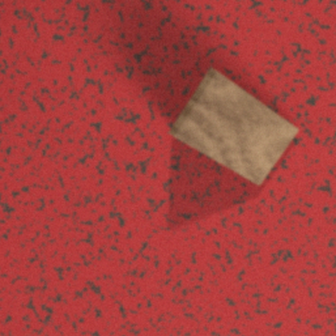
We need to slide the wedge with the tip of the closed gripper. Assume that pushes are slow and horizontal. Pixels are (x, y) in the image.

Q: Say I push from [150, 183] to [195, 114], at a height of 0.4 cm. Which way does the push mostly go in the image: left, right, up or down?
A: up

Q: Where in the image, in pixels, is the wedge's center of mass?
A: [224, 122]

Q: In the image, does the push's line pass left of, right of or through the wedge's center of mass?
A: Left of it

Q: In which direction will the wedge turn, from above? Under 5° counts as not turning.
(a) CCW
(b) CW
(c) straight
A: b
